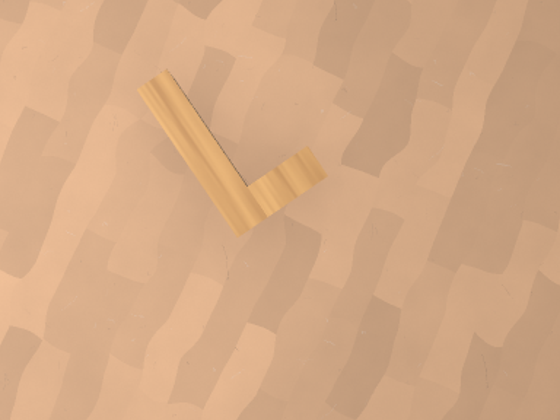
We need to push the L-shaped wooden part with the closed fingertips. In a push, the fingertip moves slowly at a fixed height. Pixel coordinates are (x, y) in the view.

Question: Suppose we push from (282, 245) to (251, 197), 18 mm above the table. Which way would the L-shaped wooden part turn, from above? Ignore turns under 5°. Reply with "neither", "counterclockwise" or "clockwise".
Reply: neither
